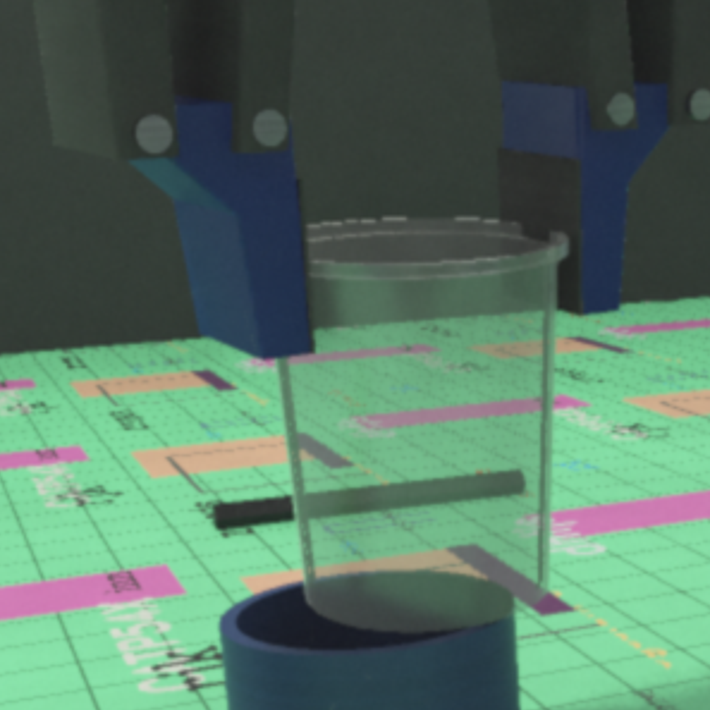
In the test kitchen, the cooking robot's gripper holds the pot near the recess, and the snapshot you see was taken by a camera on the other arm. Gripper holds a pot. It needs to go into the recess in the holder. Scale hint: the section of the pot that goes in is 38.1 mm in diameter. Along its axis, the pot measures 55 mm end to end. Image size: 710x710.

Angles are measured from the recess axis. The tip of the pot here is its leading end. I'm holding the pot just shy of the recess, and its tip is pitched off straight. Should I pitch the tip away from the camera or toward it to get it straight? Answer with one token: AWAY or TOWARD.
TOWARD

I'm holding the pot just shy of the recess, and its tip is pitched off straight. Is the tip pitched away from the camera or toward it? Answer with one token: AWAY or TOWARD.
AWAY

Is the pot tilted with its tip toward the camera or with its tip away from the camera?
It's tilted 4° with its tip away from the camera.

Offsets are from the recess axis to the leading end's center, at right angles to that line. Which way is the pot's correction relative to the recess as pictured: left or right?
Left

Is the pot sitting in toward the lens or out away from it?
out

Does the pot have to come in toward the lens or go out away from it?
in
